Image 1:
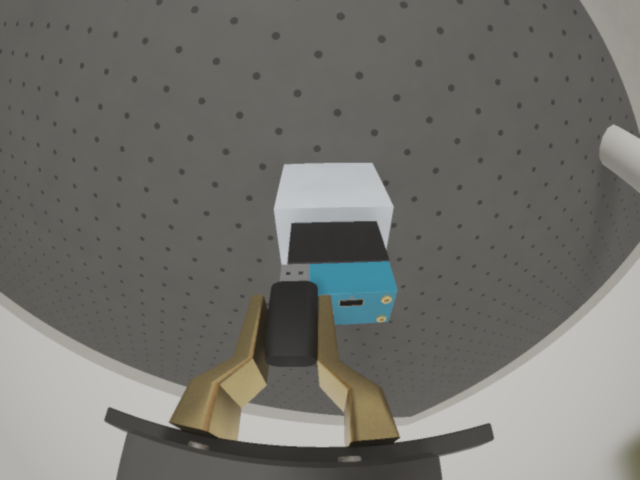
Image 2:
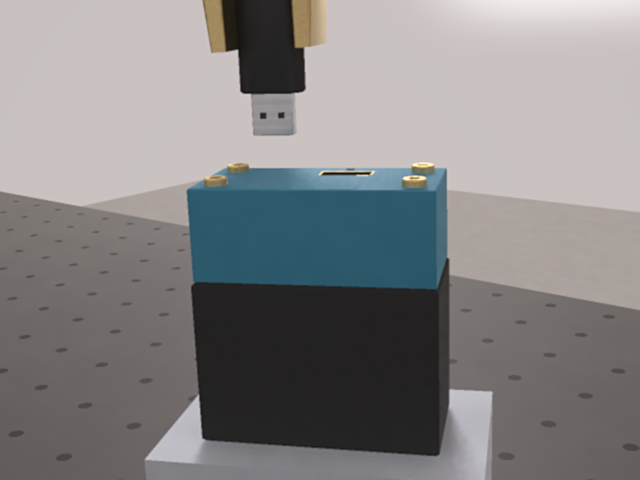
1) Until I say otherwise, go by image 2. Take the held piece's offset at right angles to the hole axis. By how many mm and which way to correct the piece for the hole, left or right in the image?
19 mm right
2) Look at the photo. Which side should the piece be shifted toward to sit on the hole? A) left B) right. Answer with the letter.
B
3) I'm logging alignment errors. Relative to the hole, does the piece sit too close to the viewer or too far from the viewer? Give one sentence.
It sits too far from the viewer.
